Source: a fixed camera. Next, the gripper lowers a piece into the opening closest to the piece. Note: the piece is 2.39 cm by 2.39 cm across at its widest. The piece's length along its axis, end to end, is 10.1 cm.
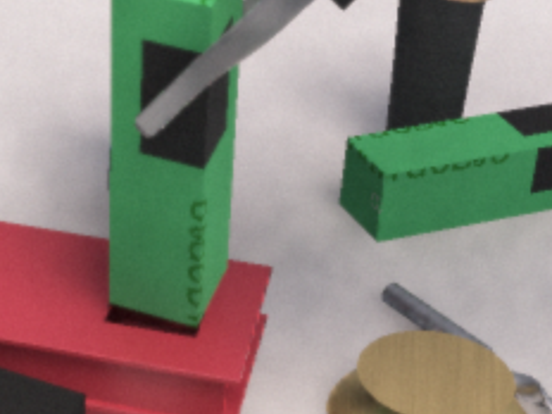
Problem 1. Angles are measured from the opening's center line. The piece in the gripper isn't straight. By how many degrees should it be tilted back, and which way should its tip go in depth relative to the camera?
11°, tip toward the camera
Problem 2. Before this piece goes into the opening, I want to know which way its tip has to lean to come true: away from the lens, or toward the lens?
Toward the lens
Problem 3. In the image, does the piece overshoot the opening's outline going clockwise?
Yes.
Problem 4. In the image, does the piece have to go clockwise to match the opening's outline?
No.
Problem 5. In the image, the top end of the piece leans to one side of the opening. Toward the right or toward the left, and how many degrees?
Toward the left, 2°
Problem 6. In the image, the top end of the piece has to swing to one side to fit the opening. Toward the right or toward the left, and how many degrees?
Toward the right, 2°
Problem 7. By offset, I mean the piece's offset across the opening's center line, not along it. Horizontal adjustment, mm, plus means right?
-2 mm
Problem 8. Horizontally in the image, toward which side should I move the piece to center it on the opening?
The left.
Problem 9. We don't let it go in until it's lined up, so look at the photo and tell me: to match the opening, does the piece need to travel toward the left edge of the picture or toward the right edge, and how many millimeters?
Toward the left edge, 2 mm
